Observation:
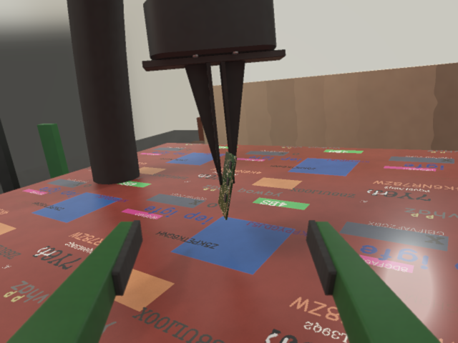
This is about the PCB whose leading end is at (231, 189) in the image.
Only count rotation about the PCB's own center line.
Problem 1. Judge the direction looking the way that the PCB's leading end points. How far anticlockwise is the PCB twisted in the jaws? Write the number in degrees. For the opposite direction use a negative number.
+15

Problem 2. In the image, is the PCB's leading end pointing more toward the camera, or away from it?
Toward
